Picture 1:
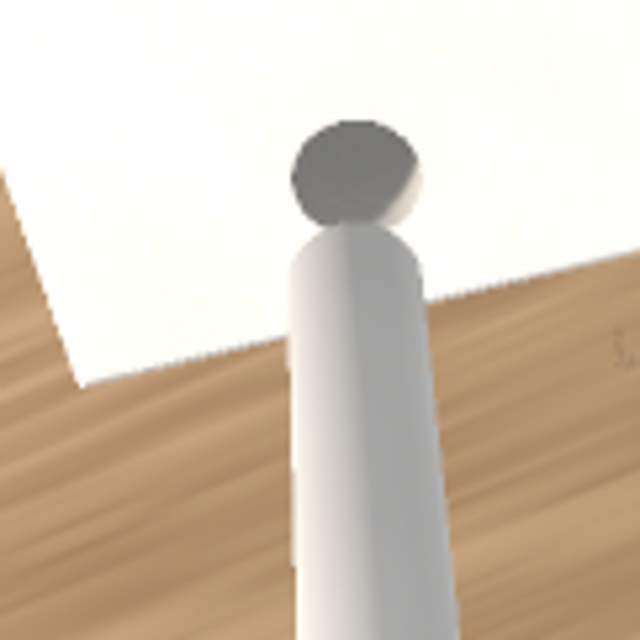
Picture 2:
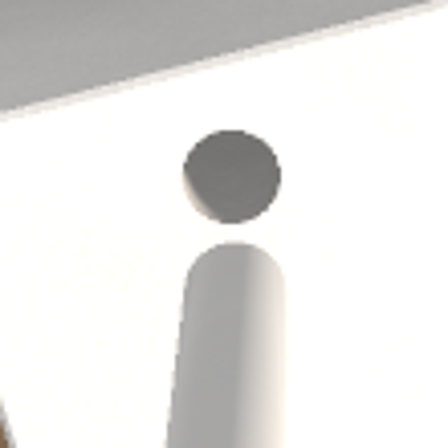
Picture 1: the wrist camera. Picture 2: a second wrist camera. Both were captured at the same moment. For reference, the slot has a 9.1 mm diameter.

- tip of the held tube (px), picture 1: x=354, y=275
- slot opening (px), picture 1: x=357, y=179
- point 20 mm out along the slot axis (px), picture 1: x=355, y=305
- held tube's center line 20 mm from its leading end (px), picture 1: x=364, y=430
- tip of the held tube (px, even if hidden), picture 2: x=235, y=287
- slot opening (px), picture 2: x=231, y=177
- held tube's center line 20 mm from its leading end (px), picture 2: x=230, y=368
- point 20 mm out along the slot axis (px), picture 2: x=234, y=247
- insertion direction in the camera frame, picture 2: [-0.08, -0.29, 0.95]
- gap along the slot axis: 21.7 mm
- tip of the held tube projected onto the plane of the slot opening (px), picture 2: x=232, y=207
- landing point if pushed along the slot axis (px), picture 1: x=356, y=140
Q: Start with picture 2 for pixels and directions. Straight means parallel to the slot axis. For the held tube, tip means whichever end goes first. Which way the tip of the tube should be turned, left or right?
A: It should be turned to the left.
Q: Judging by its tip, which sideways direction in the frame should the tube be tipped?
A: Left
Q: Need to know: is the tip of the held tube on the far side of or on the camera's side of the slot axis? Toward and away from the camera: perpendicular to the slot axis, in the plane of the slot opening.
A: far side
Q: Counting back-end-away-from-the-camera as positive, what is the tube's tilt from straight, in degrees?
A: -2 degrees
